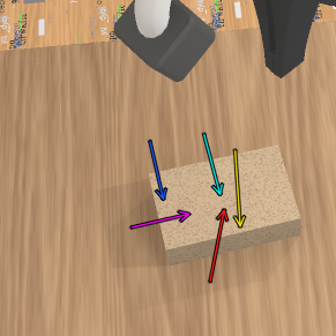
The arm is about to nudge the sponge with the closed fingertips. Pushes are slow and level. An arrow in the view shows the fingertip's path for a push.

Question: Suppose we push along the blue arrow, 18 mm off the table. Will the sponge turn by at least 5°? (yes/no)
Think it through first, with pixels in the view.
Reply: The push goes from [149, 141] to [163, 198].
In the view, it goes mostly down.
The center of mass is at [224, 204].
The push's line passes left of the center of mass.
Pushing down, left of the center of mass, turns it counterclockwise.
Answer: yes
